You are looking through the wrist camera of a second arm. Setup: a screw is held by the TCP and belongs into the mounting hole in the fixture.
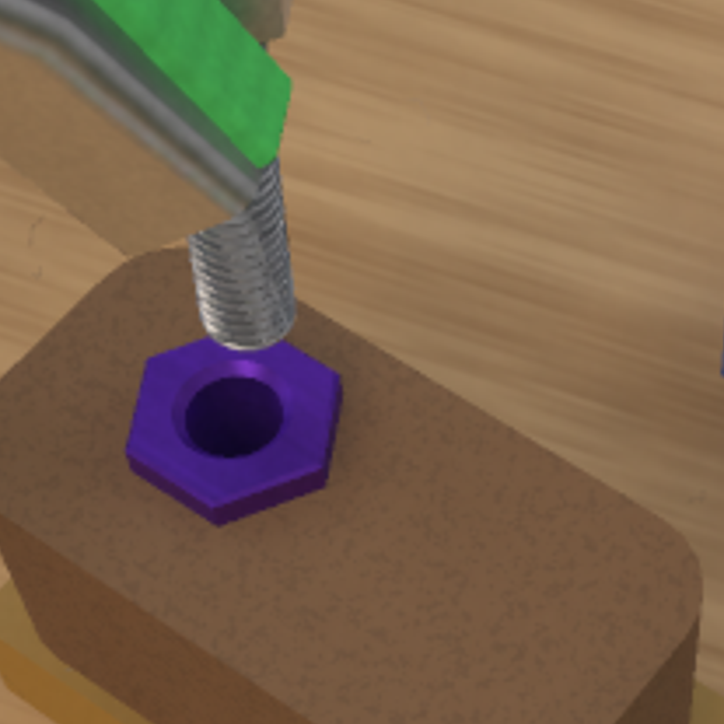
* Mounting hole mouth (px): (232, 409)
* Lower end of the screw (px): (248, 315)
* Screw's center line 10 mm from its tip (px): (236, 232)
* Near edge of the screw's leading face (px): (257, 352)
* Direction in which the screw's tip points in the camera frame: [-0.03, 0.41, 0.91]
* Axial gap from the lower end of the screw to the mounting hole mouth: 8.3 mm
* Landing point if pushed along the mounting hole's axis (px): (262, 378)
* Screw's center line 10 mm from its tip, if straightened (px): (230, 231)
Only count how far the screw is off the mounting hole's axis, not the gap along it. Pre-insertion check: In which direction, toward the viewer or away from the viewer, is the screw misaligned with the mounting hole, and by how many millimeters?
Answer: Away from the viewer, 2.6 mm
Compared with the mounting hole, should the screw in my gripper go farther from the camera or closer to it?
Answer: It should go closer to the camera.
